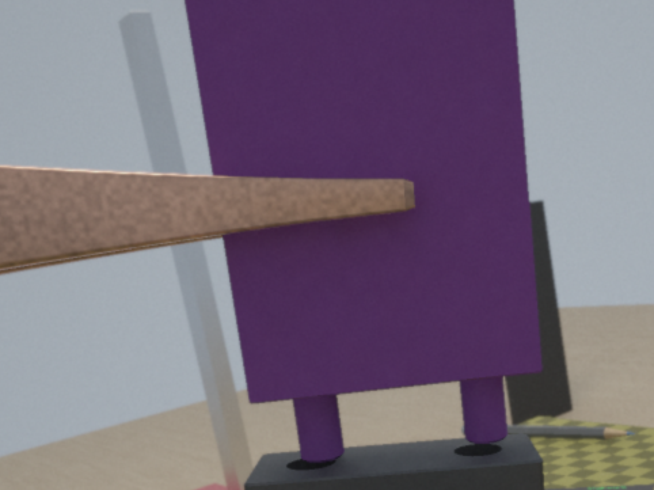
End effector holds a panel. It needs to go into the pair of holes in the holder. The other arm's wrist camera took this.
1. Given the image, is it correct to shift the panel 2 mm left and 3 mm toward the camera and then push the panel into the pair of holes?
Not yet. Swing the panel's tail end 2.4 degrees away from the camera, pivoting on its tip. Then make that move, and guide it straight in.
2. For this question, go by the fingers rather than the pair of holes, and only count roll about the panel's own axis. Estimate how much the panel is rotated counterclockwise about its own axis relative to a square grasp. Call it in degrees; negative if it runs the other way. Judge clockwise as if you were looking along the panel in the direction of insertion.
0.0
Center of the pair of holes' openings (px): [395, 456]
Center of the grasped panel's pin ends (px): [405, 447]
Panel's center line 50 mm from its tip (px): [373, 177]
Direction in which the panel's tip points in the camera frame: [0.09, 0.96, 0.24]
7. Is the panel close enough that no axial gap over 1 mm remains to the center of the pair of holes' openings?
Yes
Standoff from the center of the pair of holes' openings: 1 mm
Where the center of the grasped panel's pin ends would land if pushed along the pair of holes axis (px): [405, 452]
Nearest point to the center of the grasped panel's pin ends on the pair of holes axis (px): [394, 452]
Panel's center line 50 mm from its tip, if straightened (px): [383, 176]
